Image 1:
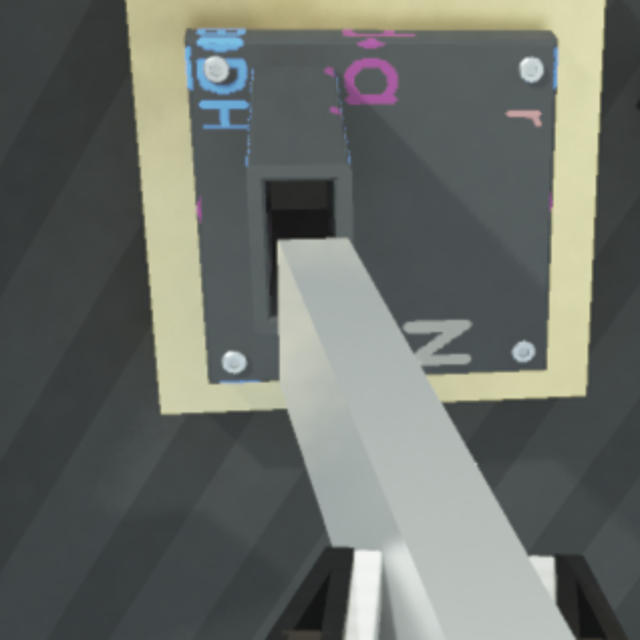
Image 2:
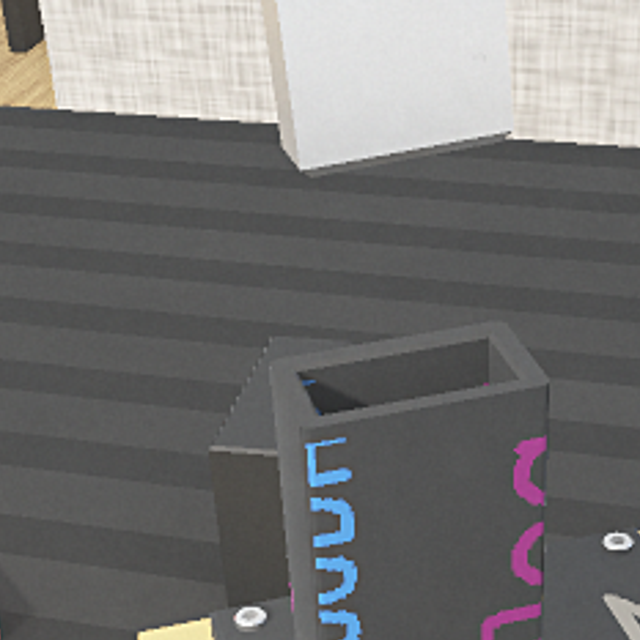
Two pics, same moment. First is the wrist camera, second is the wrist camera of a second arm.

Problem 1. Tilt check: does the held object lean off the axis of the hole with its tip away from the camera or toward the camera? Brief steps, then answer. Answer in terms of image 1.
Tip at (312, 310)
50 mm back along its center line: (378, 463)
If it were straight, that would be at (323, 485)
The difference has a component of 16.0 px toward the camera
At about 8.15 px/mm, that's 16.0 / 8.15 = 2.0 mm
Its tail end leans asin(2.0 / 50) = 2° that way, so its tip points away from the camera
=> away
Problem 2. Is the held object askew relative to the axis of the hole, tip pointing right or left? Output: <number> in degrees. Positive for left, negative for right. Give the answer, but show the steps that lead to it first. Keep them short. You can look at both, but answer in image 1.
Tip at (312, 310)
50 mm back along its center line: (378, 463)
If it were straight, that would be at (323, 485)
The difference has a component of 56.1 px right
At about 9.39 px/mm, that's 56.1 / 9.39 = 6.0 mm
Its tail end leans asin(6.0 / 50) = 7° that way, so its tip points left
=> 7
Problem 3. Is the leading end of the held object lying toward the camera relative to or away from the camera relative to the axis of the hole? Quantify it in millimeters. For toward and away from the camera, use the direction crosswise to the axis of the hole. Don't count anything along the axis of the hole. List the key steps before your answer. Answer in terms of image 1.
Image 1: tip at (312, 310), hole at (302, 250)
Image 2: tip at (397, 150), hole at (407, 372)
Let g be the gap along the axis, d the offset away from image 1's camera, and s the offset to the right in image 1
s ≈ 0.9 mm
In image 1 it looks 8.2 mm out along the axis: 0.34 g + 0.94 d - 0.01 s = 8.2
In image 2 it looks 21.4 mm out along the axis: 0.88 g + 0.14 d + 0.46 s = 21.4
Solving: g = 23.8 mm, d = 0.1 mm
=> away, 0.1 mm
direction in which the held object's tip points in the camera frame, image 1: [-0.31, -0.37, 0.88]
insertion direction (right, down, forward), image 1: [-0.19, -0.41, 0.89]
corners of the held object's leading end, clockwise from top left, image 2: (297, 158), (478, 124), (499, 141), (311, 177)
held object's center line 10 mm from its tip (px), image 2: (385, 44)
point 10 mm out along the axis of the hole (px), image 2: (404, 285)
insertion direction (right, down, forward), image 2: [0.05, 0.77, 0.63]
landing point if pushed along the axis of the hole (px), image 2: (404, 367)
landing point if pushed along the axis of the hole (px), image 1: (308, 250)
